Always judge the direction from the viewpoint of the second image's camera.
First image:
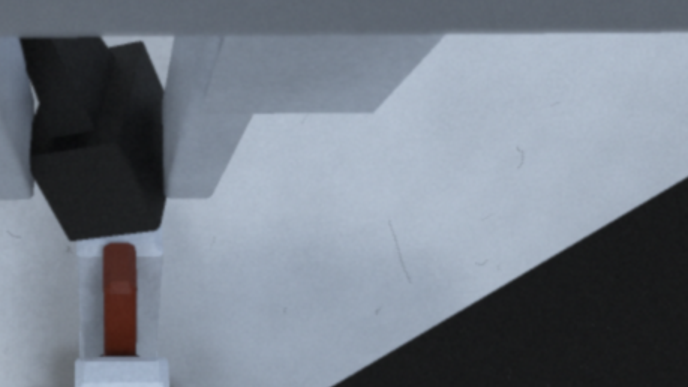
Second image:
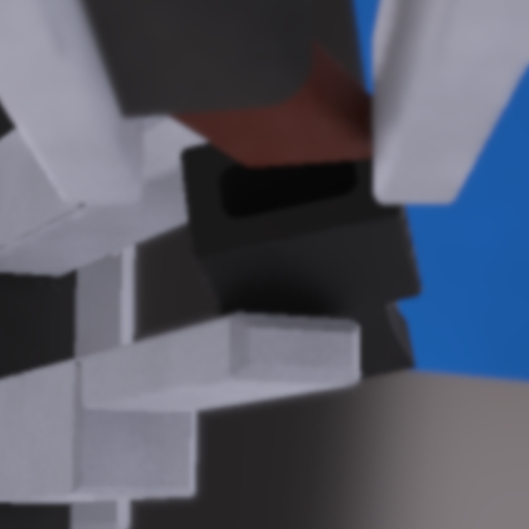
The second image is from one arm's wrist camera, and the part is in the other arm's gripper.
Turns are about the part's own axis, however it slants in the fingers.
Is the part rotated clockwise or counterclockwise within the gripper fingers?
counterclockwise
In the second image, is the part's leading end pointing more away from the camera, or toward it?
toward
